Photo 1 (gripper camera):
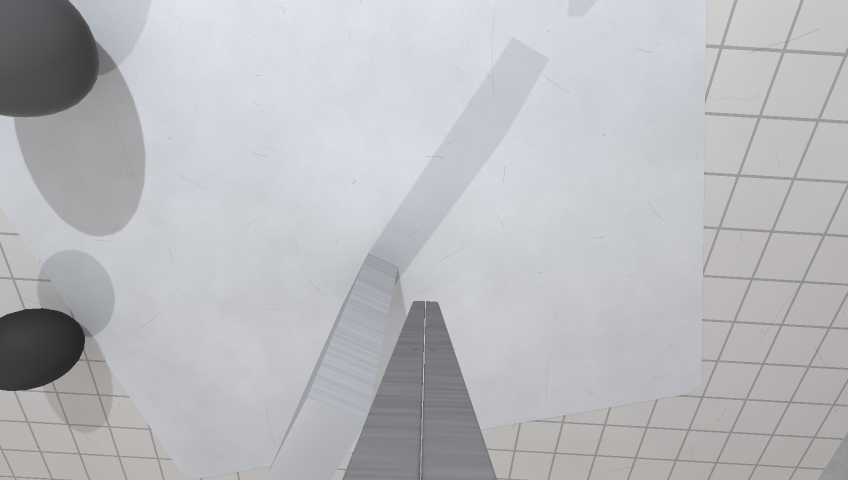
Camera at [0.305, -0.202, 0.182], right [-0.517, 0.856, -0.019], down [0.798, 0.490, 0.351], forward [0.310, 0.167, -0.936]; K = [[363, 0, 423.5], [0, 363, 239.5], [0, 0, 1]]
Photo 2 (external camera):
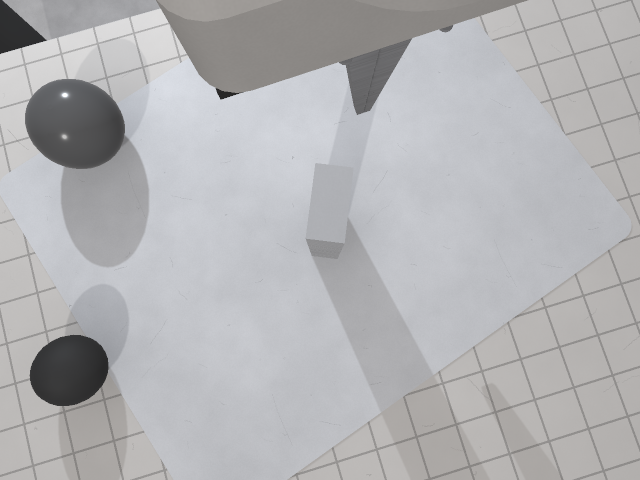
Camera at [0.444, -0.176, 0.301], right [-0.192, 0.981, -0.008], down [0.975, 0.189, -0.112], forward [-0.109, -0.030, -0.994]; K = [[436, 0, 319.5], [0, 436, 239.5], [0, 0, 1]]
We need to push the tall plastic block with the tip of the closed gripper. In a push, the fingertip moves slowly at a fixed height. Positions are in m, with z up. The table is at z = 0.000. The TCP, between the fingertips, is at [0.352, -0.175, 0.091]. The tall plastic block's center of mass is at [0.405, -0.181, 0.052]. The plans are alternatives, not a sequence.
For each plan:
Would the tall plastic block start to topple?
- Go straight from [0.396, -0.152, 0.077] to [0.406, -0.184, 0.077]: Yes
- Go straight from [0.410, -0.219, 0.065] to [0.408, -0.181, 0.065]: Yes
